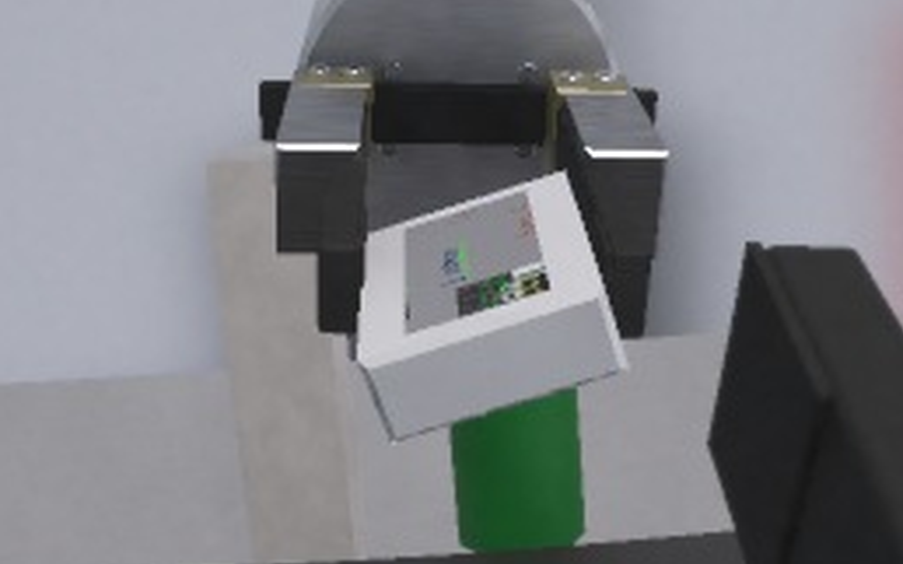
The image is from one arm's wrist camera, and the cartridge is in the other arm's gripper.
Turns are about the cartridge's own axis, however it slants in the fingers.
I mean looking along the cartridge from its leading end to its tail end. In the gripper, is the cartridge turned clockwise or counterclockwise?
counterclockwise

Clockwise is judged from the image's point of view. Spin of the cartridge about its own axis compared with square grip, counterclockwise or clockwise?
counterclockwise

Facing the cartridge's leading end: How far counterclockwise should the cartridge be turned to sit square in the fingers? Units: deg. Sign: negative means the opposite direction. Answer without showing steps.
-20
